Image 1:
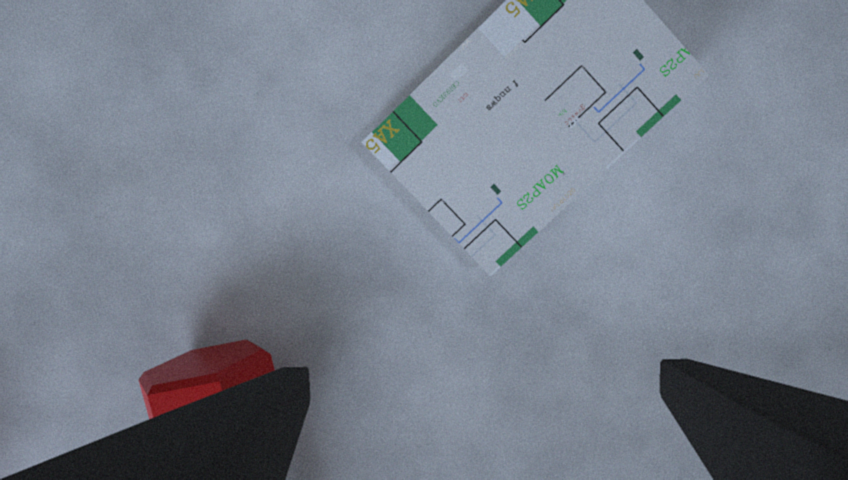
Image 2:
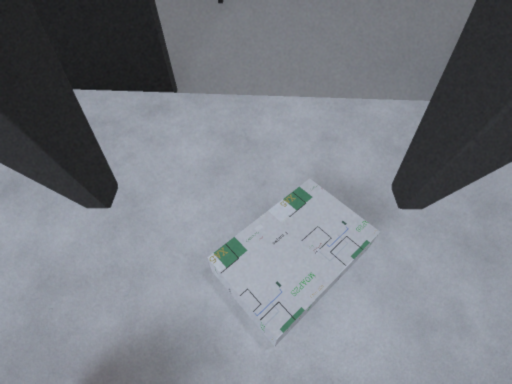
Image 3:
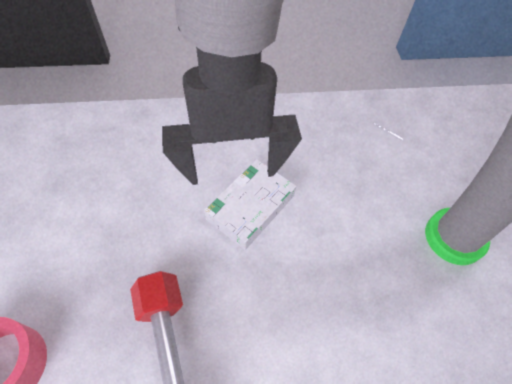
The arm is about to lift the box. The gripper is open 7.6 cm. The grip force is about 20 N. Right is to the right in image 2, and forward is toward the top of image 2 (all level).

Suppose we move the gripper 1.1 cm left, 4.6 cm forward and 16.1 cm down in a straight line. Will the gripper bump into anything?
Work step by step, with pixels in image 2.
Path of the gripper's tip: [254, 197] to [243, 266]
Height above the table: 18.3 cm to 2.2 cm
After 16.0 cm, a finger hits the box at [296, 269].
Answer: Yes
